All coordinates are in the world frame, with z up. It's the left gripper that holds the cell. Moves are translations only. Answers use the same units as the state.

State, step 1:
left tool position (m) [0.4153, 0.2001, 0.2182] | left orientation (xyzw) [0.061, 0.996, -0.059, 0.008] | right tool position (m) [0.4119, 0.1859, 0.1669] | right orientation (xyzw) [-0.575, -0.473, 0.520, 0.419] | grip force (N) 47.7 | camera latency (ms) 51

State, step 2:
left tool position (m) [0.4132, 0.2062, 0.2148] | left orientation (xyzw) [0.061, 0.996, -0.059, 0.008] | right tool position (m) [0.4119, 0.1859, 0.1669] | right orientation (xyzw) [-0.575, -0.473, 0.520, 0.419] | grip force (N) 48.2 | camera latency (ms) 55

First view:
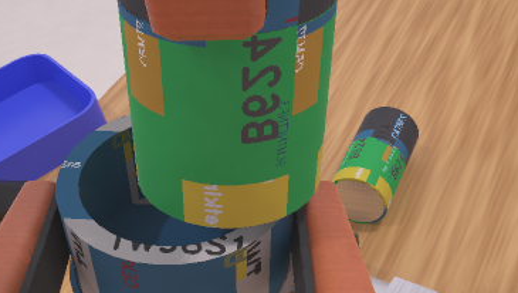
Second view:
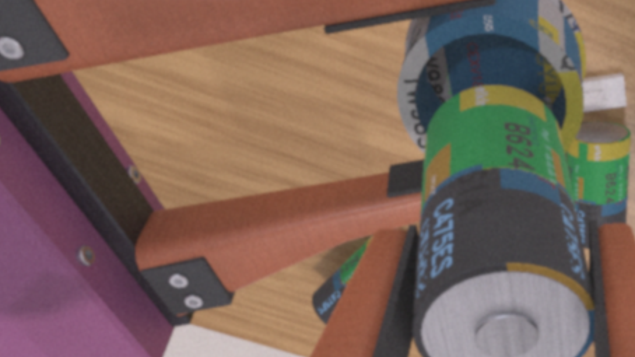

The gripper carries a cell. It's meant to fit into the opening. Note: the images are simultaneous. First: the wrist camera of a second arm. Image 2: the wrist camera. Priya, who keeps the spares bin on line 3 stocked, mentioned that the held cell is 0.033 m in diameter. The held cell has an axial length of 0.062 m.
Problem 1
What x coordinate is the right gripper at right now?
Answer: 0.4119 m
